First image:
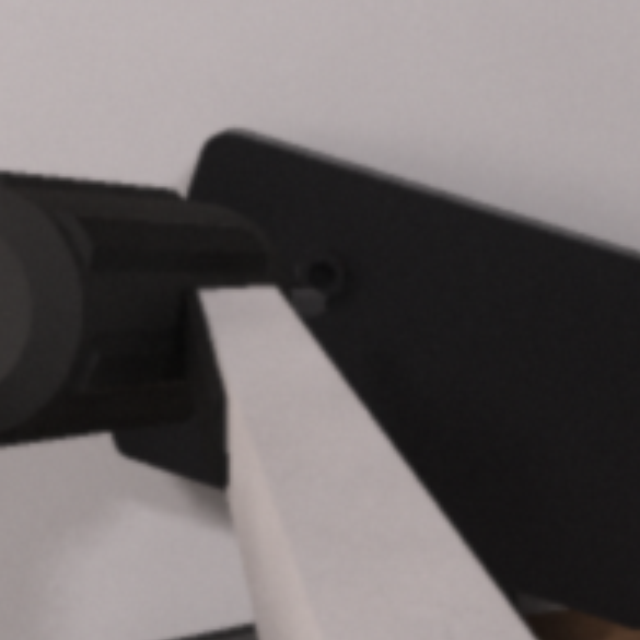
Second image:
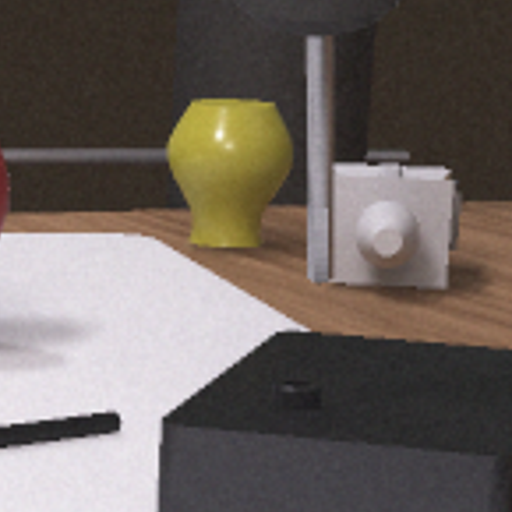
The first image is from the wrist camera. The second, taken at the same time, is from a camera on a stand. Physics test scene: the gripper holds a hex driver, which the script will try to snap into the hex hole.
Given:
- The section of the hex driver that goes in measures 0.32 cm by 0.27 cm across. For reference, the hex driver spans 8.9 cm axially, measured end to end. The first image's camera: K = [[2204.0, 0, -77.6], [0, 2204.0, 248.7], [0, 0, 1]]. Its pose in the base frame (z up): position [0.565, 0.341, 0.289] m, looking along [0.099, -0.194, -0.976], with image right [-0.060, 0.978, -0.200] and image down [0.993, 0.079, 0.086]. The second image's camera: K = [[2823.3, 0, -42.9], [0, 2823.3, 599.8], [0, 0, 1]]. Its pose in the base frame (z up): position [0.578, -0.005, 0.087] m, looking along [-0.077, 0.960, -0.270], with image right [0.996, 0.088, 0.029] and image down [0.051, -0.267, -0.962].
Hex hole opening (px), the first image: (321, 275)
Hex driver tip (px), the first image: (314, 303)
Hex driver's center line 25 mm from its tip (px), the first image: (236, 304)
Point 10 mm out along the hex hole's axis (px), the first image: (319, 283)
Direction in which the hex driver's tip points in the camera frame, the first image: [0.48, 0.02, 0.88]
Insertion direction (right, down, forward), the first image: [0.20, -0.09, 0.98]
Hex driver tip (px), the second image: (320, 278)
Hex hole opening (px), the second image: (297, 383)
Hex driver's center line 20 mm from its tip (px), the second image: (320, 125)
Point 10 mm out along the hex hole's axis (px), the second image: (302, 302)
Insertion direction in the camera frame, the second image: [-0.03, 0.96, 0.27]
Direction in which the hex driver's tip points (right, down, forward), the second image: [0.07, 0.84, 0.54]
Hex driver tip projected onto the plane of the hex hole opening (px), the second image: (314, 384)
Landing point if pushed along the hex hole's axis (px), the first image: (317, 291)
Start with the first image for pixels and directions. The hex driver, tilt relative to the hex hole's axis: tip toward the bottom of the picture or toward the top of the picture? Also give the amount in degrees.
5 degrees down
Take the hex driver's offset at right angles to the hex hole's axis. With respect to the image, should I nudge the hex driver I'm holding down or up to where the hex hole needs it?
up
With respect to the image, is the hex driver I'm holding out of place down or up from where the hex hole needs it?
down
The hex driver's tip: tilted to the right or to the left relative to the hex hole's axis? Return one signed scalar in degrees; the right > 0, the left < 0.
17
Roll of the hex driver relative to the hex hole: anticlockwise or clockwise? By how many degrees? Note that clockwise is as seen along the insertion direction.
Hard to tell from this view: somewhere between 4 degrees anticlockwise and 33 degrees anticlockwise. I'd look again from closer, or from another side.
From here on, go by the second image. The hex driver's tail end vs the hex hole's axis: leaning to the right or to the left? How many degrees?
4 degrees left
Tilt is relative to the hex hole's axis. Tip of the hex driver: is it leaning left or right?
Right.
